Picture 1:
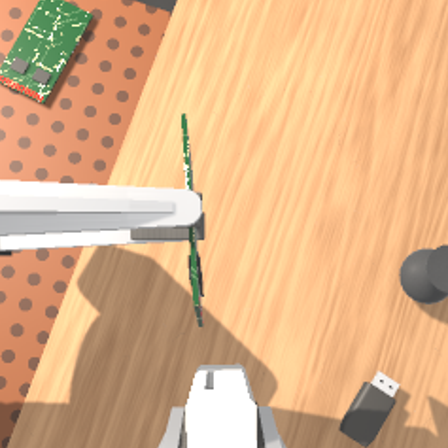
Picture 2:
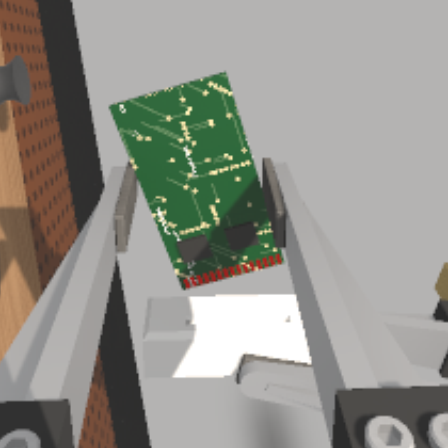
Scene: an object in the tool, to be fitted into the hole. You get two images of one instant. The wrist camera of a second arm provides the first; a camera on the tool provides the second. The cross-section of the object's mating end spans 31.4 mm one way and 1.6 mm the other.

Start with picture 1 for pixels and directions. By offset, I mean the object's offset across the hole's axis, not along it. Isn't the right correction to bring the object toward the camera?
Yes
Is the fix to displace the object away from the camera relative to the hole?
No
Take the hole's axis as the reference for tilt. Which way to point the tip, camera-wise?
Away from the camera.
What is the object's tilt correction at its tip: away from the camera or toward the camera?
The tip needs 16.2° away from the camera.
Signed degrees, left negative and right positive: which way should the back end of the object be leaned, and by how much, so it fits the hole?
+3.2°
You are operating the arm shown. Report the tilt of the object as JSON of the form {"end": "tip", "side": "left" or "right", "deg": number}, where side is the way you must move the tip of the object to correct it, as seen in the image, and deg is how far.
{"end": "tip", "side": "left", "deg": 3.2}
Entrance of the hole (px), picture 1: (210, 378)
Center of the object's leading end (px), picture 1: (199, 317)
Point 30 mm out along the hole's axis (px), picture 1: (209, 284)
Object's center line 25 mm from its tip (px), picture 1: (193, 244)
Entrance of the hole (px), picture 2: (237, 319)
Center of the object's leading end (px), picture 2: (233, 275)
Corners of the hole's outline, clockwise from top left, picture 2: (186, 318), (288, 315), (289, 320), (186, 323)
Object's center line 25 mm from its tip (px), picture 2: (209, 207)
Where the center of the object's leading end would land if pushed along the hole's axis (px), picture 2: (233, 328)
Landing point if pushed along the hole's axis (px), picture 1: (199, 378)
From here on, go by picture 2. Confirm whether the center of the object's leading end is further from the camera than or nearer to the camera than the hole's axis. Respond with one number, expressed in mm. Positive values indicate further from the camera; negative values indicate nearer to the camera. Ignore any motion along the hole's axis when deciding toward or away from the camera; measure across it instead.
-3.6
